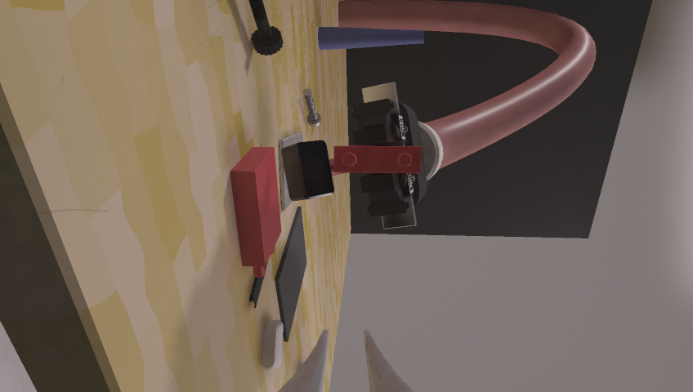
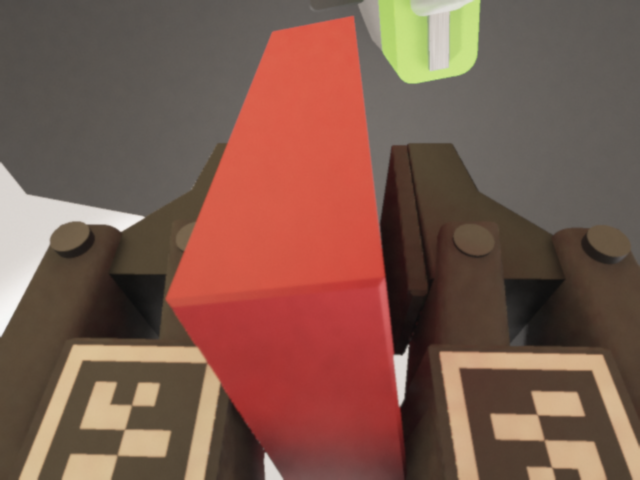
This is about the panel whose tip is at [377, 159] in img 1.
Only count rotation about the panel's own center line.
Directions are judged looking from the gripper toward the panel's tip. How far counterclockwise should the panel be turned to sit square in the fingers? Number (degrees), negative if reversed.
-10
